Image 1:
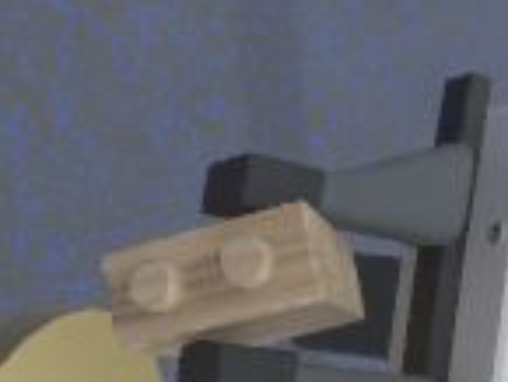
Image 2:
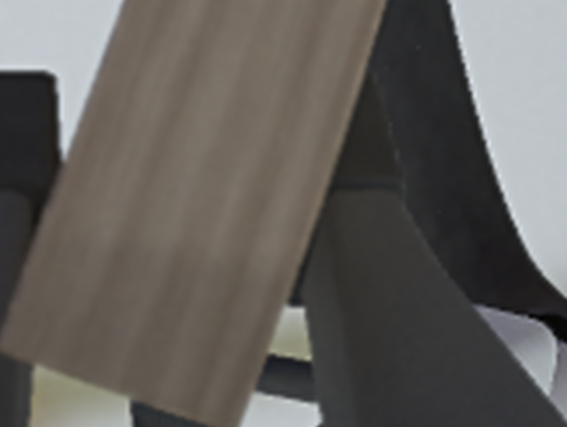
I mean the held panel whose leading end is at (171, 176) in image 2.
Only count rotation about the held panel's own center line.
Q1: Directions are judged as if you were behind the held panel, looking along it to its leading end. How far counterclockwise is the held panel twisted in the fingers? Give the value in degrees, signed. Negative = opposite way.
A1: -20

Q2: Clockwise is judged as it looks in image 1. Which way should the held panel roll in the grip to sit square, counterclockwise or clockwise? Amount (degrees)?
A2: Clockwise, 20°
